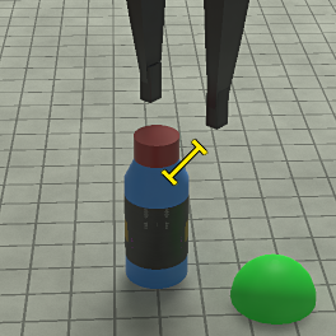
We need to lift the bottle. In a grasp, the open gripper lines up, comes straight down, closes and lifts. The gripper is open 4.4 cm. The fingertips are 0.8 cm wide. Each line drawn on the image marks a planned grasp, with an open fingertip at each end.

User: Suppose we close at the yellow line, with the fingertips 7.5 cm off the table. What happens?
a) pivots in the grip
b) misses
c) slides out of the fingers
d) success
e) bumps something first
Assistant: e
